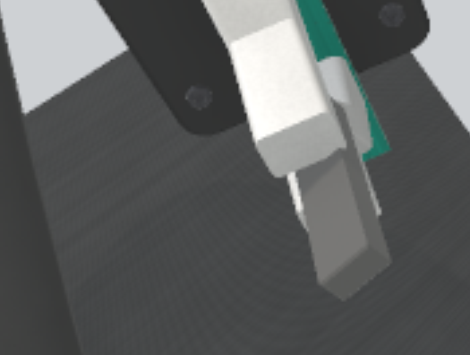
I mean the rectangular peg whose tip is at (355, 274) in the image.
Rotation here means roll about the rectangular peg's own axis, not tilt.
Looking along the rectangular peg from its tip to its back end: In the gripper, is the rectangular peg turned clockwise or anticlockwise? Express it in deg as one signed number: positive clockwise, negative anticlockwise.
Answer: -21
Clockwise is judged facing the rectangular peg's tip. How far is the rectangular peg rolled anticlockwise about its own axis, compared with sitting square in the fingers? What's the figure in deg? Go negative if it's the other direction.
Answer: 21
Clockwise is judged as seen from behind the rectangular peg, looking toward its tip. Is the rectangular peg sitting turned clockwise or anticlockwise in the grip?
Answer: clockwise
